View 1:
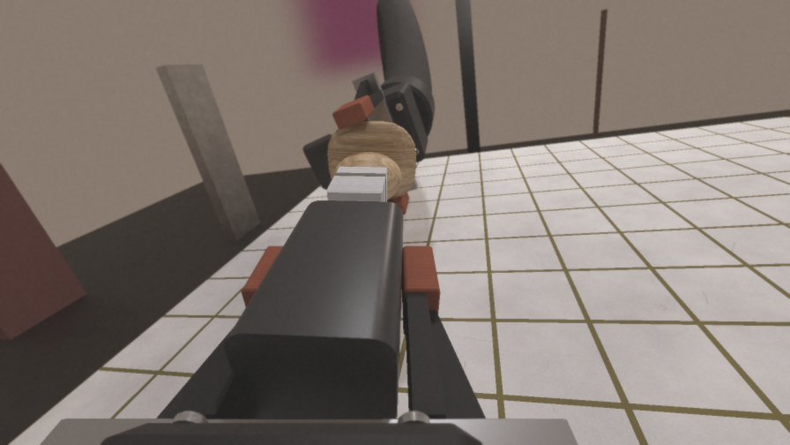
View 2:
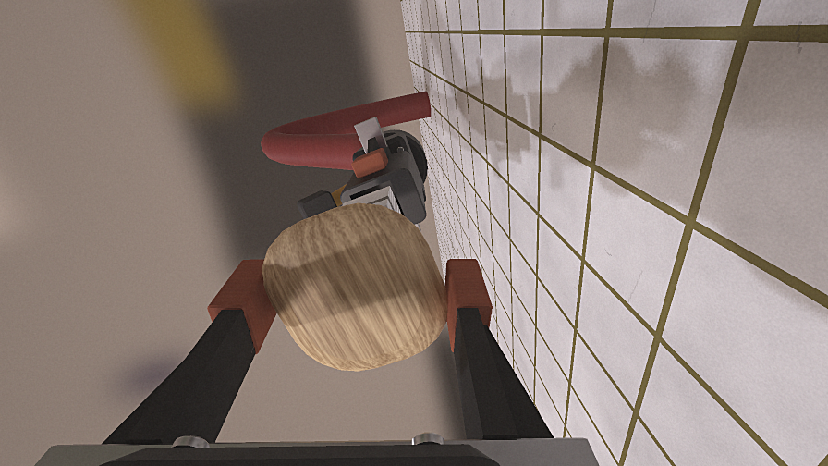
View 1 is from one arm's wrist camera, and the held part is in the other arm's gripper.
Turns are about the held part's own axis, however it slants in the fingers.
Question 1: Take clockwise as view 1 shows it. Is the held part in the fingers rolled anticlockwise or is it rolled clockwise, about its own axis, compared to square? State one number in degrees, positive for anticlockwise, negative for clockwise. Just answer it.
-21
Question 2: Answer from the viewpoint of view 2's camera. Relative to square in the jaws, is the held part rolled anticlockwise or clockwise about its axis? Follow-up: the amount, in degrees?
21° anticlockwise
